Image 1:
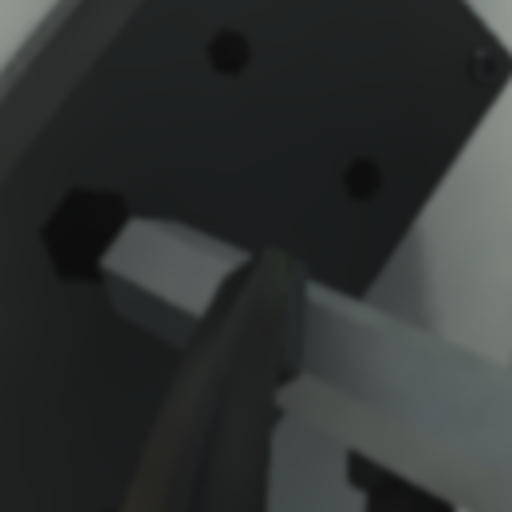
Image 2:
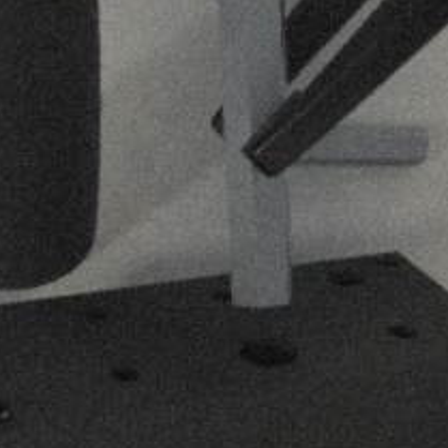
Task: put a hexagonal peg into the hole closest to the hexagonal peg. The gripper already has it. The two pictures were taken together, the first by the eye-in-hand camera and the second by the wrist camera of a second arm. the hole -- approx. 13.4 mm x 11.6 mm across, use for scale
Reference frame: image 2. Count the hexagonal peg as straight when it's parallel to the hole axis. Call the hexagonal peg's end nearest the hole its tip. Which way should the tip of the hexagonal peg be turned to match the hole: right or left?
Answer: Left
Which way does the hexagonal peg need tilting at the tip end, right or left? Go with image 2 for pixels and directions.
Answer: Left
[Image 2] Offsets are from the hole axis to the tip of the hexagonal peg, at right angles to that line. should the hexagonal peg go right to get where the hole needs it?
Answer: yes
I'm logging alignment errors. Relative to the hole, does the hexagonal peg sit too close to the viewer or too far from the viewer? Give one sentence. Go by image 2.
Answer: It sits too far from the viewer.
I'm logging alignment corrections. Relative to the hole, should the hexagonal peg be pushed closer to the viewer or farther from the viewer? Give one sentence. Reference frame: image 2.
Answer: It should be pushed closer to the viewer.
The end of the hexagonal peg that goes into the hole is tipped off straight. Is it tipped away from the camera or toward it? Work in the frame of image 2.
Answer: toward
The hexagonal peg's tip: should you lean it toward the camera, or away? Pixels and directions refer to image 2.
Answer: away
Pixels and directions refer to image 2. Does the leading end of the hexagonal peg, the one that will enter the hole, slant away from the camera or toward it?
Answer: toward
